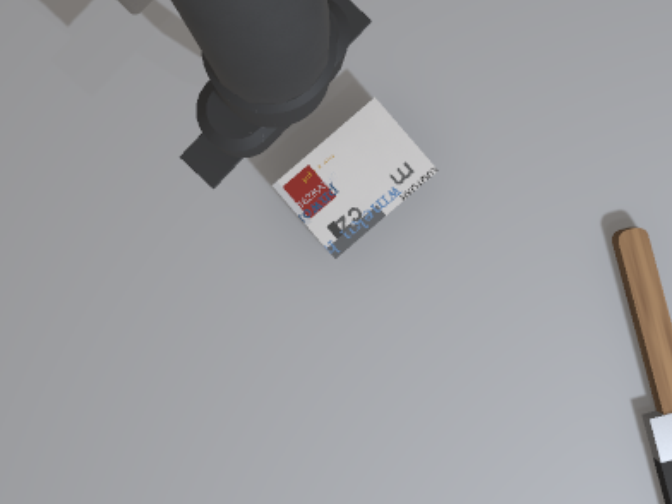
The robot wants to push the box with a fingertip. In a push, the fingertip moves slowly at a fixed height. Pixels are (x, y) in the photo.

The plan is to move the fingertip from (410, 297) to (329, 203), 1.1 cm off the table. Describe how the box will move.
It slides, and turns clockwise by about 35° (seen from above).
